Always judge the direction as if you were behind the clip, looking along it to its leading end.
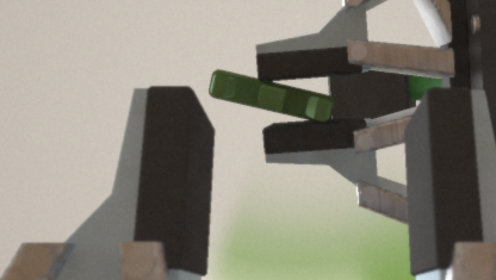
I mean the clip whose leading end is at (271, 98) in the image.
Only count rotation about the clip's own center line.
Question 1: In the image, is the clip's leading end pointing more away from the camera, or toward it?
toward

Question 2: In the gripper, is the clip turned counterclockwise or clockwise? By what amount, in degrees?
18° counterclockwise
